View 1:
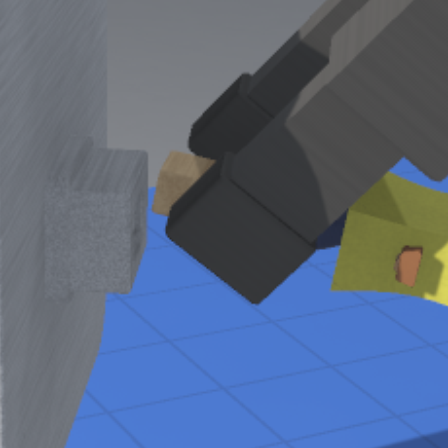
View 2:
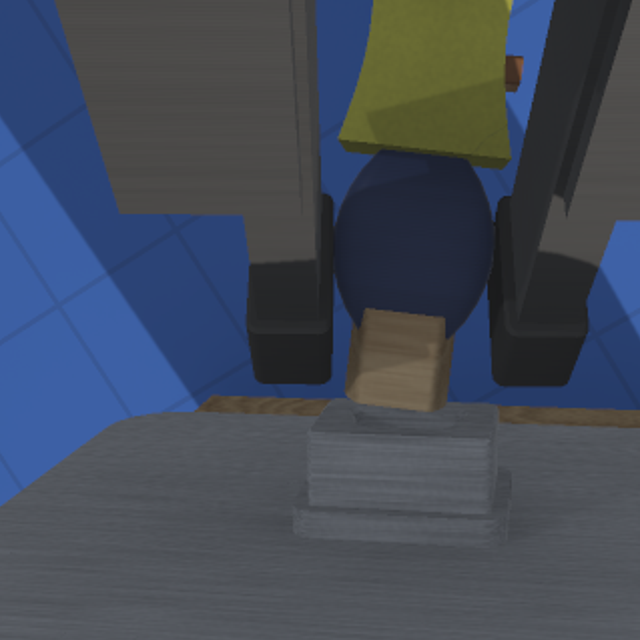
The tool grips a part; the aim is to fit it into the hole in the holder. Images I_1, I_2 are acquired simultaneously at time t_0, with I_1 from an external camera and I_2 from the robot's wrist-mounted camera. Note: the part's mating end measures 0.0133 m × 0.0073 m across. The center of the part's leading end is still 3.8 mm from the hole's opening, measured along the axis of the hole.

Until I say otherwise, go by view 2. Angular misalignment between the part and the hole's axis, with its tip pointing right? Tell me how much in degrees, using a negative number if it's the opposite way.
-7
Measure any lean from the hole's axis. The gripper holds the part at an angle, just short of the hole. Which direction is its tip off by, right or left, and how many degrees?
Left, 7 degrees
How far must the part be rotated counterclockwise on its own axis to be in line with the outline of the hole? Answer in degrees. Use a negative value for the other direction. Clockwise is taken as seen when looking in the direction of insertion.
-6
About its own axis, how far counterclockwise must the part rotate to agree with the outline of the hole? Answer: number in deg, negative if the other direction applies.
-6
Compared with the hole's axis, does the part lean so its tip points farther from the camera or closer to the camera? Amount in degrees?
closer, 8 deg
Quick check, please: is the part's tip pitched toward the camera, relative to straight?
Yes
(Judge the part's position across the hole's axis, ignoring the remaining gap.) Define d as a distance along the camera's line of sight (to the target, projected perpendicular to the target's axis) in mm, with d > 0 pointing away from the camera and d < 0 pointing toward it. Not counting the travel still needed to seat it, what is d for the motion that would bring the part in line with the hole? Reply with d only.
7
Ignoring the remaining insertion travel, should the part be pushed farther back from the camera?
Yes.
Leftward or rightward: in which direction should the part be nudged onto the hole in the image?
Rightward
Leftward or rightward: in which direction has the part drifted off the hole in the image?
Leftward
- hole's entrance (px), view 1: [139, 220]
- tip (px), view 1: [162, 178]
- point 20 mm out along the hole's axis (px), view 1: [258, 227]
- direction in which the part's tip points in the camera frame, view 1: [-0.97, -0.24, 0.03]
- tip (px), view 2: [394, 404]
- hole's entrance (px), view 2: [406, 417]
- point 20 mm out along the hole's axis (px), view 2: [406, 269]
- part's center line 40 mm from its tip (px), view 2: [432, 89]
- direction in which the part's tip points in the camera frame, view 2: [-0.12, 0.99, 0.04]
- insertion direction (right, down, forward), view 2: [0.00, 0.98, 0.19]
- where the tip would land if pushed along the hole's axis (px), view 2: [394, 432]
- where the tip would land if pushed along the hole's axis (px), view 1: [140, 177]
